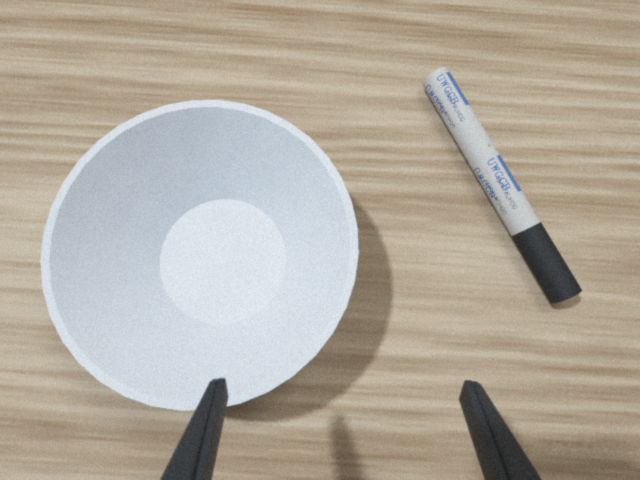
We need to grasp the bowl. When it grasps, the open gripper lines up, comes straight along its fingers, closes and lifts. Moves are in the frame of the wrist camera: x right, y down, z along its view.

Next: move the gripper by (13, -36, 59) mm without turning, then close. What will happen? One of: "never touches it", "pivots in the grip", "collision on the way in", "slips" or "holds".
pivots in the grip

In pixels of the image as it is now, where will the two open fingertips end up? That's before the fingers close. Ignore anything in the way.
(284, 262) and (446, 264)

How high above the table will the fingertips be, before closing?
37 mm

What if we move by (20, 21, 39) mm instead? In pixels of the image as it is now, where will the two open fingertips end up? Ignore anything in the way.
(297, 405) and (477, 407)

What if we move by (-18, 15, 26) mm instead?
(195, 402) and (390, 404)

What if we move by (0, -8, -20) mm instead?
(211, 381) and (486, 383)

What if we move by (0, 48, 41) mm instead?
(249, 467) and (427, 468)
